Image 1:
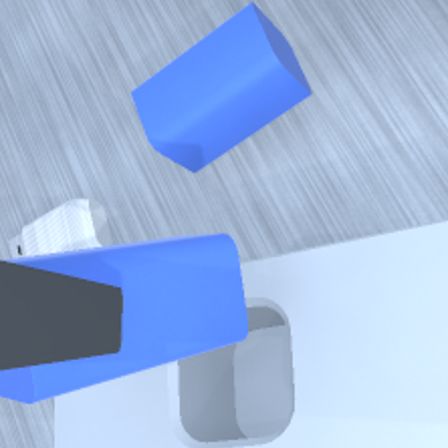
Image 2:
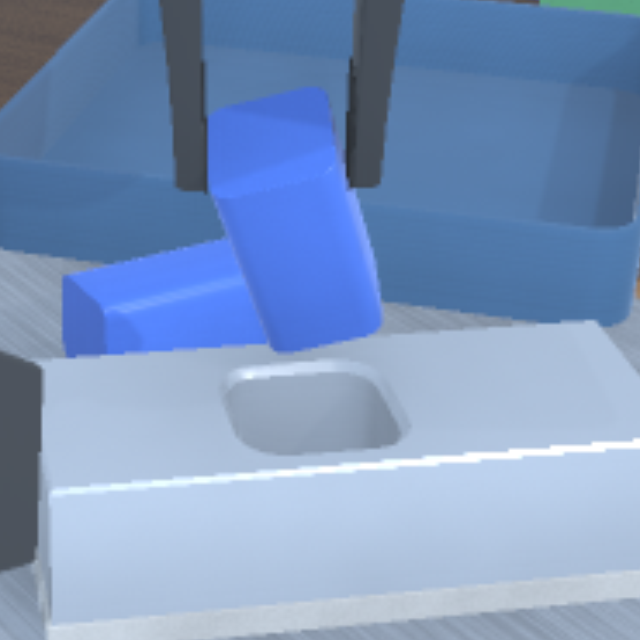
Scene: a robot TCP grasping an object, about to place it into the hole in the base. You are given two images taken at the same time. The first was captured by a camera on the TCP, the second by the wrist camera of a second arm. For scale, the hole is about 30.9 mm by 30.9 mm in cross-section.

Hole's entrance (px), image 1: [227, 373]
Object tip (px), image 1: [208, 288]
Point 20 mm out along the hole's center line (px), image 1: [173, 365]
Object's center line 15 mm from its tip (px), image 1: [148, 300]
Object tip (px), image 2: [321, 300]
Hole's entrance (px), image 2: [312, 405]
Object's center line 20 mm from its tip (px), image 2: [299, 233]
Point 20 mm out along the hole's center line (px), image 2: [319, 313]
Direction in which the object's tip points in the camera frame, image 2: [0.28, 0.55, 0.78]
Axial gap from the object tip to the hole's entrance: 13.7 mm
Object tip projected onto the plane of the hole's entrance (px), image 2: [317, 361]
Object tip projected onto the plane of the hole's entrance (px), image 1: [243, 299]
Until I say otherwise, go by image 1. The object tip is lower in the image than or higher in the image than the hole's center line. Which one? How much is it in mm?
17.9 mm higher
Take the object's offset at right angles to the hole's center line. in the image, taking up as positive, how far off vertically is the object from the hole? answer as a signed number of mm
+17.9 mm
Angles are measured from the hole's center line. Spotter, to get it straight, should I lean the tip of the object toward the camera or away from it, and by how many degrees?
Away from the camera, 15°
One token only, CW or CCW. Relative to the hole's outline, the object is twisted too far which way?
CW
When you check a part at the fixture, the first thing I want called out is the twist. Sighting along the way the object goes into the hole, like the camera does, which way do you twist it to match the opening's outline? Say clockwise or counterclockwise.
counterclockwise
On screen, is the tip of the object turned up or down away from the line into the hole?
up
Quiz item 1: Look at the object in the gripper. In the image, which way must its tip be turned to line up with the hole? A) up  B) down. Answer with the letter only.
B
